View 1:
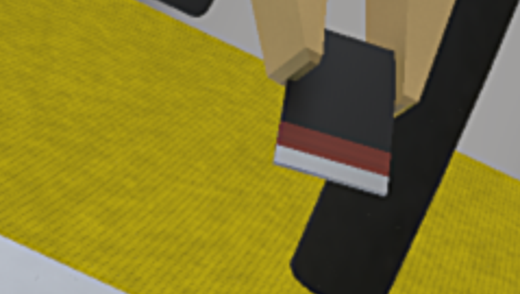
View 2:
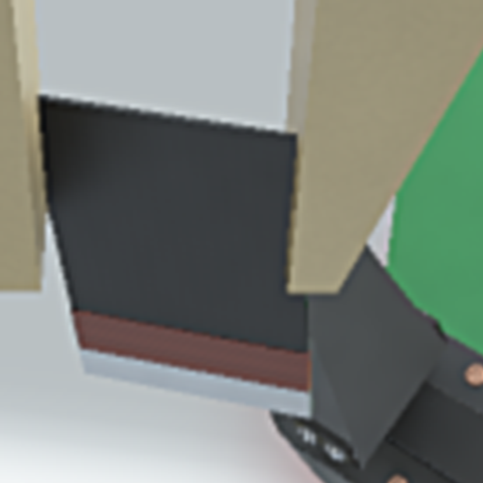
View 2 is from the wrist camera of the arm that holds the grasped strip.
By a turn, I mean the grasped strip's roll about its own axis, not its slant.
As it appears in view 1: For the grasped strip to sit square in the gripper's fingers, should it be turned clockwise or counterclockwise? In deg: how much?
Clockwise, 18°
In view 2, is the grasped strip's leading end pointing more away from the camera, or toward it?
Away
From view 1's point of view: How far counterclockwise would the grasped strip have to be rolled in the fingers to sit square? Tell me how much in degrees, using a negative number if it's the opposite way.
-18
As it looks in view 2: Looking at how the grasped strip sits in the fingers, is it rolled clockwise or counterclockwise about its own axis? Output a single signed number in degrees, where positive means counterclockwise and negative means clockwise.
-18
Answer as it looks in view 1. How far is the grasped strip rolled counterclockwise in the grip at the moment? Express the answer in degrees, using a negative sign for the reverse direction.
18
